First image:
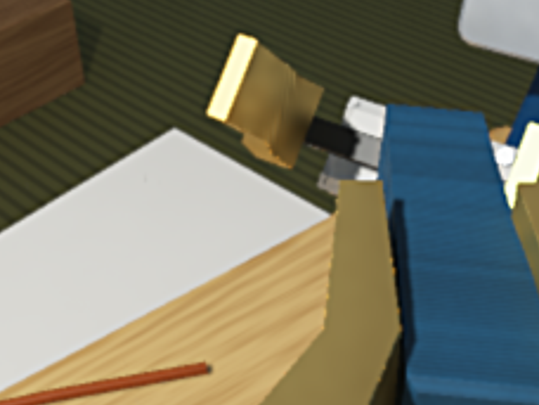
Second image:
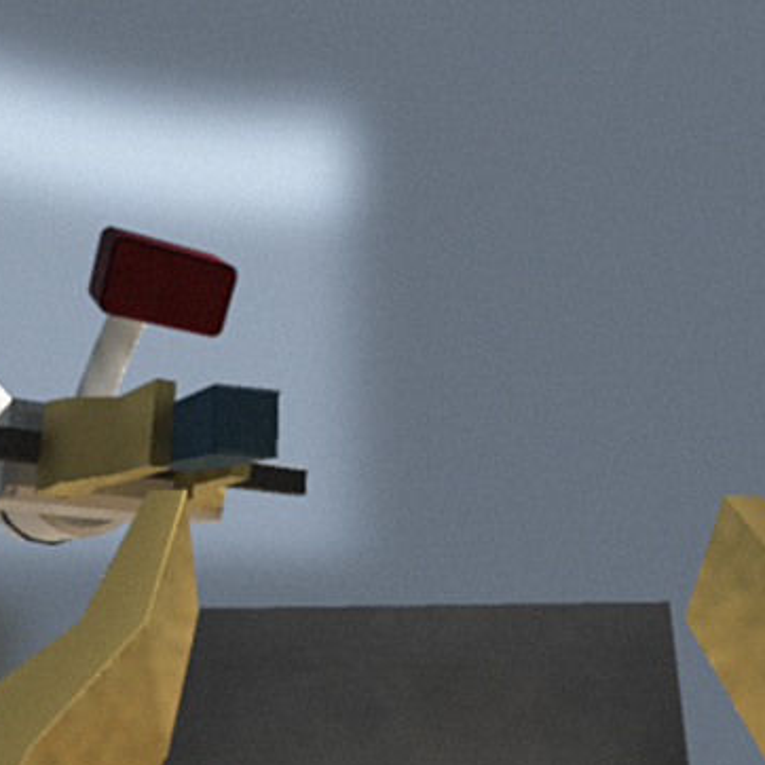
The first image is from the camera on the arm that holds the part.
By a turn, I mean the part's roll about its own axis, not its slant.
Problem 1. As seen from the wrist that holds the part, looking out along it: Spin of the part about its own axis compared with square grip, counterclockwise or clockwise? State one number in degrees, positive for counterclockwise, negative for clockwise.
-4
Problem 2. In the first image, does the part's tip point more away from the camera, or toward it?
Away
